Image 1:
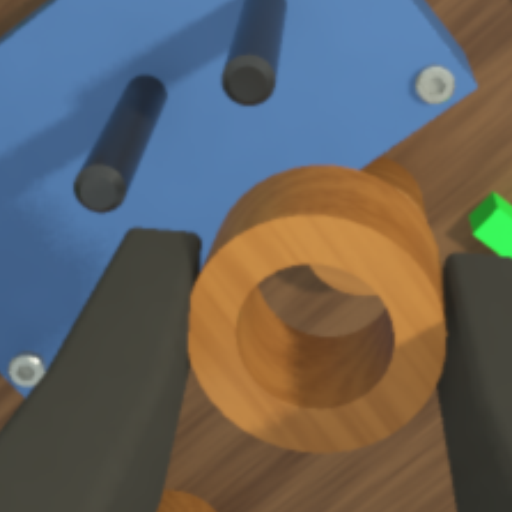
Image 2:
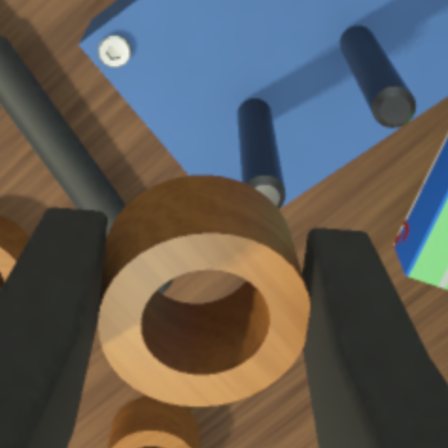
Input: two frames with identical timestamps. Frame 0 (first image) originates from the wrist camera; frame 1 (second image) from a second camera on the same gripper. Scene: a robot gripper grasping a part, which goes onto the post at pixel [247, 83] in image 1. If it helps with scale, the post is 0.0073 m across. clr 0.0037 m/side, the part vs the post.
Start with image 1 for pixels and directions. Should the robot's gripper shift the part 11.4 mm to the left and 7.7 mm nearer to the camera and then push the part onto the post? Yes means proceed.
No. Swing the part's tail end 4.8 deg to the right and 3.5 deg further from the camera, pivoting on its leading end. Then make that move, and slide it straight on.
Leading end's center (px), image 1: (325, 272)
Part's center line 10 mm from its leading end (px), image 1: (317, 322)
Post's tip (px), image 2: (264, 198)
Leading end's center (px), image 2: (199, 256)
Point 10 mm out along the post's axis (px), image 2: (268, 228)
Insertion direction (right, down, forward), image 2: [0.00, -0.29, 0.96]
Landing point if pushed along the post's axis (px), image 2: (202, 149)
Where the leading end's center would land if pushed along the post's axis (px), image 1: (326, 145)
